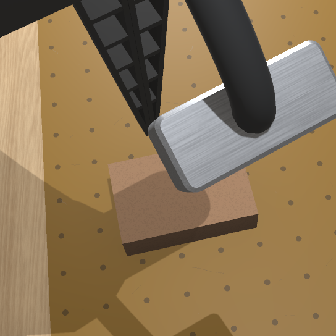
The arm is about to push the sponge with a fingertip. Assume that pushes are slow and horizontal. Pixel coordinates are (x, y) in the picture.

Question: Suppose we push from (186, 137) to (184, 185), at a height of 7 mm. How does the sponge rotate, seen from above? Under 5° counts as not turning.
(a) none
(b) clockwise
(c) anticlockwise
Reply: a
